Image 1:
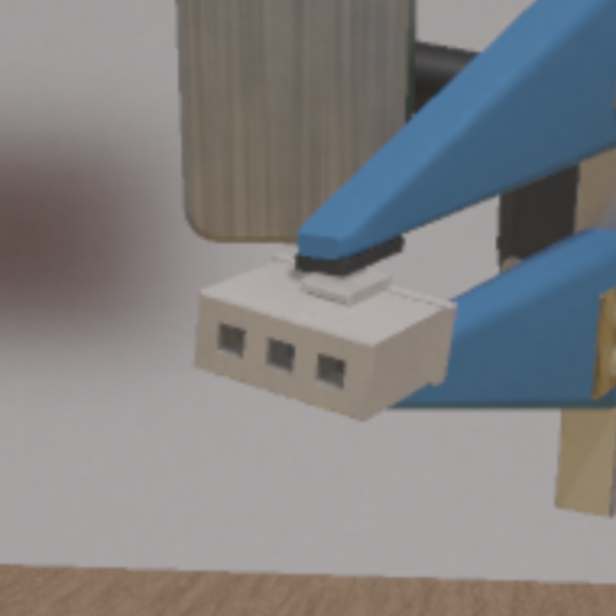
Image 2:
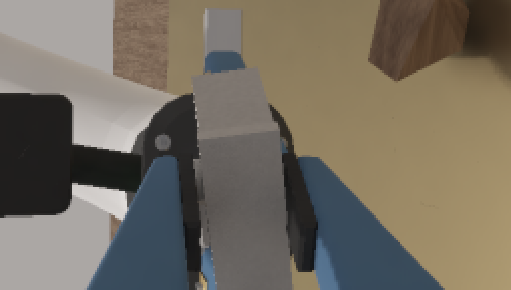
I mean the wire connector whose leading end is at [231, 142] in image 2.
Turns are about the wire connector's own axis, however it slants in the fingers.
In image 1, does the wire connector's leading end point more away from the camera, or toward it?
toward

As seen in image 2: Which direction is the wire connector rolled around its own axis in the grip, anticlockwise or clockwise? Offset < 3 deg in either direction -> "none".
anticlockwise

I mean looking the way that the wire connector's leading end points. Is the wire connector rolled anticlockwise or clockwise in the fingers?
anticlockwise
